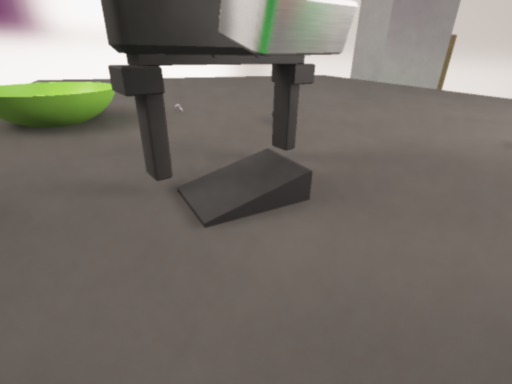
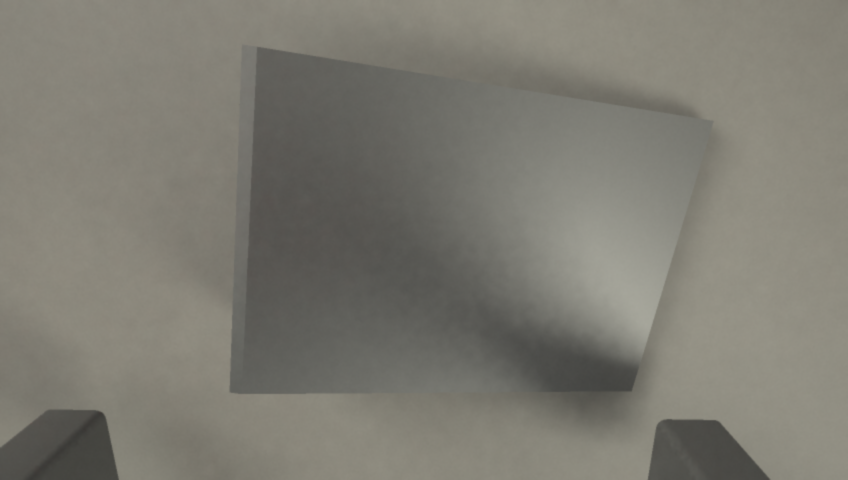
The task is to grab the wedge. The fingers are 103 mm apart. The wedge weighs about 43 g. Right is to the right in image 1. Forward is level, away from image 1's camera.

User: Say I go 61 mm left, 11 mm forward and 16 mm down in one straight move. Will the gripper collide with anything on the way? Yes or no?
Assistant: Yes
